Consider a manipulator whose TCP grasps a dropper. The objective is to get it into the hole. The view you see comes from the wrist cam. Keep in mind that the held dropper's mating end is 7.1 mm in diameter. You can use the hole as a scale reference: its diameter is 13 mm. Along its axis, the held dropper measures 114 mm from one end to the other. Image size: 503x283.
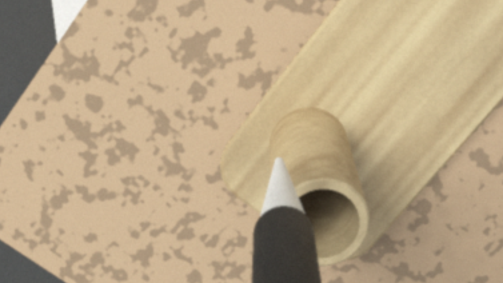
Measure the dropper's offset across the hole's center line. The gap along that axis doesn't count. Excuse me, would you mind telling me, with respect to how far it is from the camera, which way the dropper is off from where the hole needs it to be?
Too near the camera

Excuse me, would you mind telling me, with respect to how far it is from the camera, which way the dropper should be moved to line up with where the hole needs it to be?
Farther from the camera

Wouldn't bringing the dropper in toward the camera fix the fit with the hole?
No

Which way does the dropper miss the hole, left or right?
left

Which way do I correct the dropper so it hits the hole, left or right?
right

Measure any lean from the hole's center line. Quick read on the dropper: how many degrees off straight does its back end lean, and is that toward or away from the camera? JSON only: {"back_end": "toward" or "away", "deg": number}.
{"back_end": "toward", "deg": 5.4}
